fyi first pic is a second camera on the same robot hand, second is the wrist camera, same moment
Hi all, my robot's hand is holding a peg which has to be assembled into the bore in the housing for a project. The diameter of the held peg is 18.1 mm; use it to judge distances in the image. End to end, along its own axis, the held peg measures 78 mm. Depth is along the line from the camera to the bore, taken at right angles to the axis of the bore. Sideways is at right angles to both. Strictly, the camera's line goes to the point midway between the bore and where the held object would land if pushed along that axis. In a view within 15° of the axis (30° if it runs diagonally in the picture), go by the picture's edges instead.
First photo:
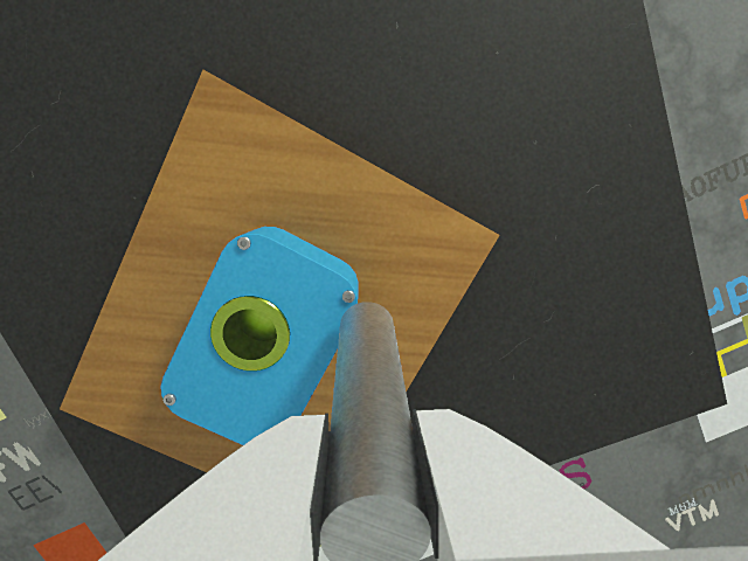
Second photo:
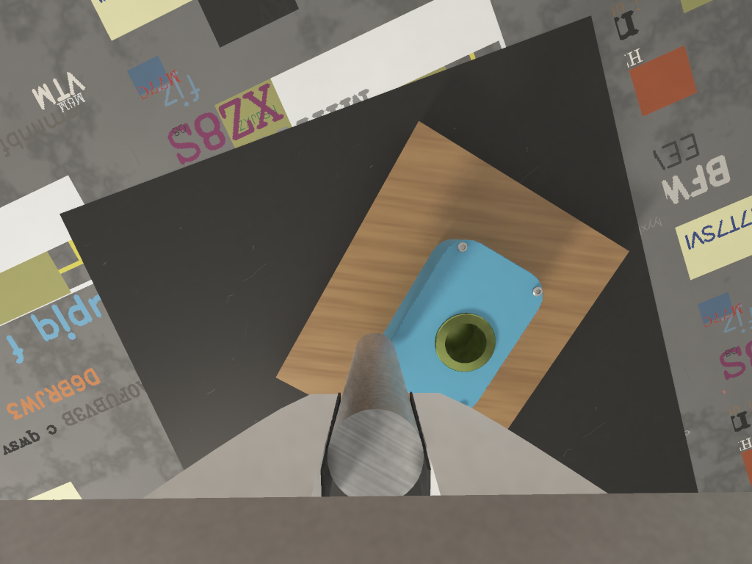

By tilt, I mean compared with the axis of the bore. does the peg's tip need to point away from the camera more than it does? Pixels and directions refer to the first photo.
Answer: yes

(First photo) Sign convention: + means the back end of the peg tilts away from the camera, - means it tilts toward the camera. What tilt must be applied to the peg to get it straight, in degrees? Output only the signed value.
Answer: -6

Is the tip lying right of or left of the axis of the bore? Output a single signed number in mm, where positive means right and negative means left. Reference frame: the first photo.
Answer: 36.1

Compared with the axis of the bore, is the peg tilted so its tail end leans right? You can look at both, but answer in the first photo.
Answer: yes

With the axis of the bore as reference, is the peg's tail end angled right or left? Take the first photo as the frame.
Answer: right

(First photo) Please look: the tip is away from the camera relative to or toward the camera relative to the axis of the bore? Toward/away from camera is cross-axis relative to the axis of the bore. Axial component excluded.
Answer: toward

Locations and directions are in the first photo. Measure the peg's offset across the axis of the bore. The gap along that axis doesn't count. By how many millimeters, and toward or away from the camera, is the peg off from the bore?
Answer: 18.4 mm toward the camera.

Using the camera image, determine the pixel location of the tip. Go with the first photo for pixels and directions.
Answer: (366, 326)

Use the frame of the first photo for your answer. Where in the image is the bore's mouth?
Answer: (249, 335)

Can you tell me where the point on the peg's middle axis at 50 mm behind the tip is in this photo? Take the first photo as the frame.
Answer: (370, 424)

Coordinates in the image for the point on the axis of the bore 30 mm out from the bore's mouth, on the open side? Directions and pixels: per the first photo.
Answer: (221, 372)

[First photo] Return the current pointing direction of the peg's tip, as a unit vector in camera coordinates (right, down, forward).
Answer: [-0.03, -0.34, 0.94]

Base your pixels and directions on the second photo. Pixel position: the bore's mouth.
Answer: (465, 343)

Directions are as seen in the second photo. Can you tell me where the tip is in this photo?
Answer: (375, 353)

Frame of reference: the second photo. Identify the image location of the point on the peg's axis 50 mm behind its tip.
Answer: (375, 398)

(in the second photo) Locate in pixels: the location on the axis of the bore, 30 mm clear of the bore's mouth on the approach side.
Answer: (490, 372)

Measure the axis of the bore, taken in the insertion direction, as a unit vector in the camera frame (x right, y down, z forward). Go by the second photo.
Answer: [-0.01, -0.14, 0.99]

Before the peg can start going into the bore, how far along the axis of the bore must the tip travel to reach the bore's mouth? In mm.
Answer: 4.2 mm

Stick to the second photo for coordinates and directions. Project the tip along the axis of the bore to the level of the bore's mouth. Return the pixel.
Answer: (375, 350)

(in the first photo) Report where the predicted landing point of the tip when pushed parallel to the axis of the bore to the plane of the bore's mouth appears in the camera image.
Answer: (366, 322)

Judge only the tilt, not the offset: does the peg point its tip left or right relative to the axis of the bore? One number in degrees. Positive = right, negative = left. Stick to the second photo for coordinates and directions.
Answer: -3

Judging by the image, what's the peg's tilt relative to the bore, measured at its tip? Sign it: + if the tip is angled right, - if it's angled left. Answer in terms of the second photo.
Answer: -3°
